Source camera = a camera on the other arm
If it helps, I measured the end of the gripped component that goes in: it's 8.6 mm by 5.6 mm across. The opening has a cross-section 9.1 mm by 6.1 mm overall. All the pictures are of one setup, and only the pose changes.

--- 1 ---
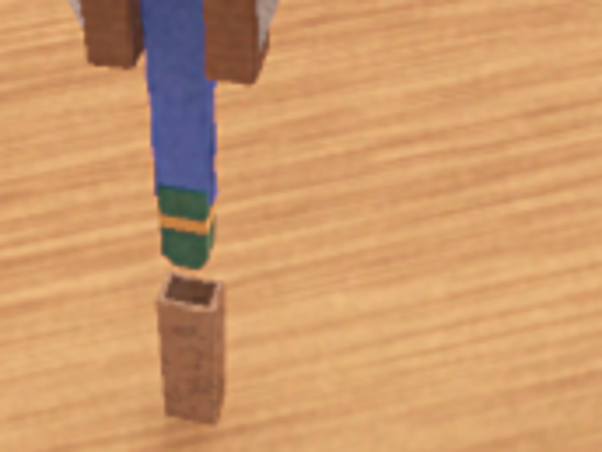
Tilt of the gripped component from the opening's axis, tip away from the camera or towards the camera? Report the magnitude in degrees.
0.0°

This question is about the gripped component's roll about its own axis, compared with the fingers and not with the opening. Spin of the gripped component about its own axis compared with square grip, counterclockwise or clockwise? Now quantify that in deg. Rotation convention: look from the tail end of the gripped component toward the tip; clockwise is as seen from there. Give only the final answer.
0.0°

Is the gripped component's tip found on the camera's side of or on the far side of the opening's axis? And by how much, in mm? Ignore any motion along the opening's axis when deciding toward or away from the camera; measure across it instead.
0.0 mm

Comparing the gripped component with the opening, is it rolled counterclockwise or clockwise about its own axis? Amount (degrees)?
0.0°

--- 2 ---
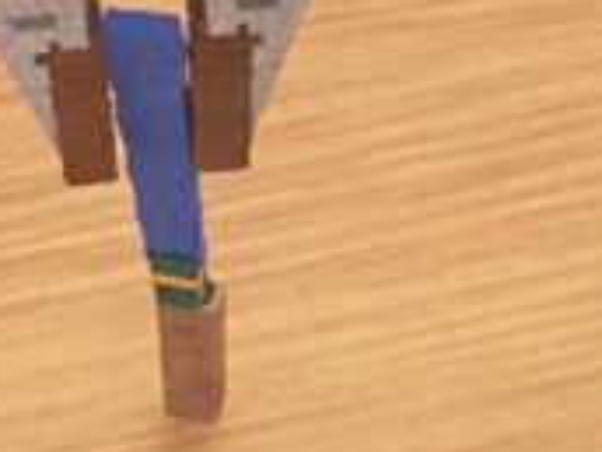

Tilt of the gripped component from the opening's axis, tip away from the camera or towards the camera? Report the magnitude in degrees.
11.9° away

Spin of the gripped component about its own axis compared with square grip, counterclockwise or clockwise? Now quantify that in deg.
19.2° clockwise

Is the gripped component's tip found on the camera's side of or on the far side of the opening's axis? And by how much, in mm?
4.0 mm to the camera's side

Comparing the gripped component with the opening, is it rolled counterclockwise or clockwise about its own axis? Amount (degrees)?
1.7° counterclockwise

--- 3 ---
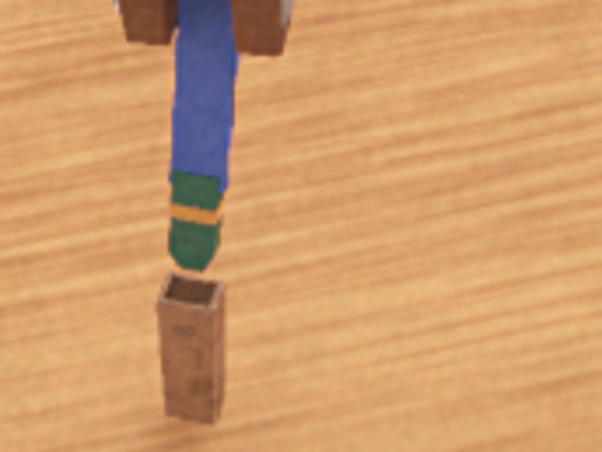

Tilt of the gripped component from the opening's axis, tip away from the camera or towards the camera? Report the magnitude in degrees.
14.7° towards

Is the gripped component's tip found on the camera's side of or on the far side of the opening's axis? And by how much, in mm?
1.7 mm to the far side

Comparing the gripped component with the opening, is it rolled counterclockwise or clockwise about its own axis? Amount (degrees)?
0.6° clockwise

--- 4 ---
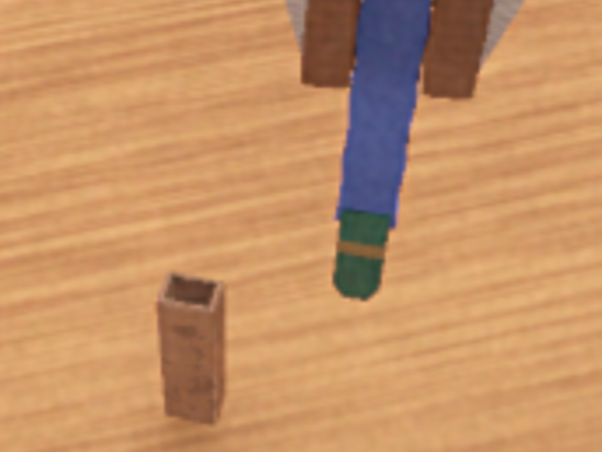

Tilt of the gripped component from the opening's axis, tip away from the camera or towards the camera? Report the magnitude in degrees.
7.7° towards

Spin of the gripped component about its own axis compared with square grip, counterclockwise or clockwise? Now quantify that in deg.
3.6° clockwise

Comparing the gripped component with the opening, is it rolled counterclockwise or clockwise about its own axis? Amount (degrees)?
0.1° clockwise

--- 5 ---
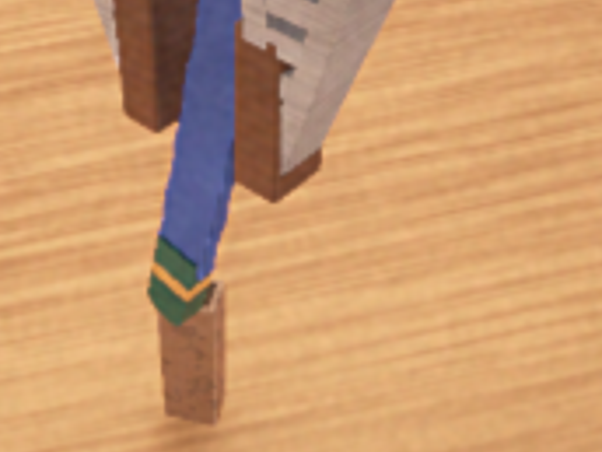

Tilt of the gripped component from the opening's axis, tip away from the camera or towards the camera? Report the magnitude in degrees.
5.9° away

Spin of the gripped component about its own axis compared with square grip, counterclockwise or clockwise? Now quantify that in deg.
0.3° counterclockwise

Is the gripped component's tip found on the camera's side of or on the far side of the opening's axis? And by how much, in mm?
9.6 mm to the camera's side

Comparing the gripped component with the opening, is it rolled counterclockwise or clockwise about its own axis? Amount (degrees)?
28.8° clockwise

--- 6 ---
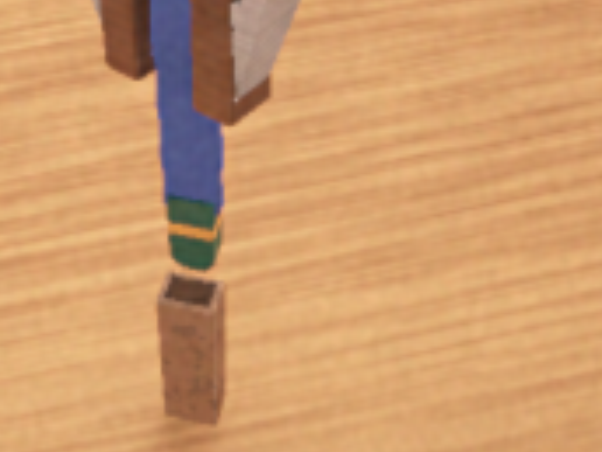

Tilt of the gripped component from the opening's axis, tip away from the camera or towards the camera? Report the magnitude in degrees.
4.1° away

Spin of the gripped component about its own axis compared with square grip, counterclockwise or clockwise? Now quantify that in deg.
25.0° counterclockwise

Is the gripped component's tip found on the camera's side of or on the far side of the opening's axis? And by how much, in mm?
4.2 mm to the far side

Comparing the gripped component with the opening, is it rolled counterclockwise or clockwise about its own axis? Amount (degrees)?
0.8° clockwise

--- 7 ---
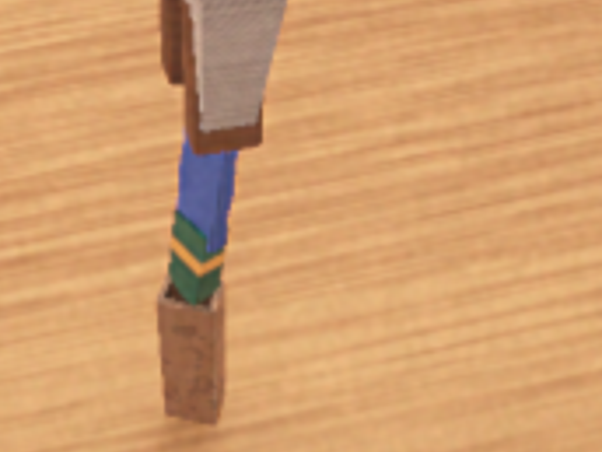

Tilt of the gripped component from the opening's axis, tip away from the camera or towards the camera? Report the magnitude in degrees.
0.9° away

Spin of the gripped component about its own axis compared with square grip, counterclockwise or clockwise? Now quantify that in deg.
26.6° counterclockwise

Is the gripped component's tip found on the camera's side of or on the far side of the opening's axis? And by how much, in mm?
1.4 mm to the camera's side

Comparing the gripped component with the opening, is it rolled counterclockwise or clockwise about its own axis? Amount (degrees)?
36.5° clockwise

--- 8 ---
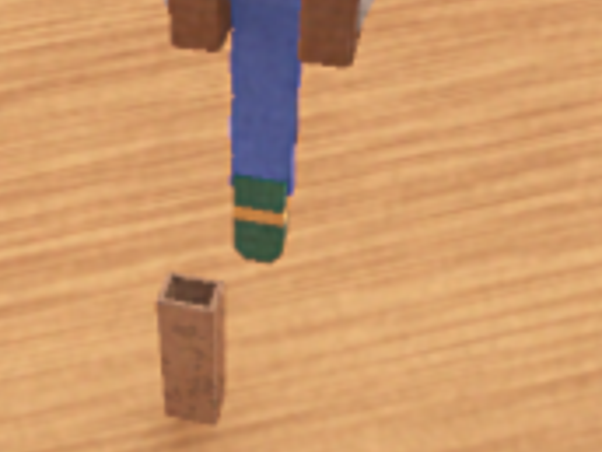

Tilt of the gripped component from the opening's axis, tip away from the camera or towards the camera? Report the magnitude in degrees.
0.0°

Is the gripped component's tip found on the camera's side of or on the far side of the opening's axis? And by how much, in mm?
2.9 mm to the camera's side

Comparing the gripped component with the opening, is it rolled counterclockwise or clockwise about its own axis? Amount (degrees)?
0.0°
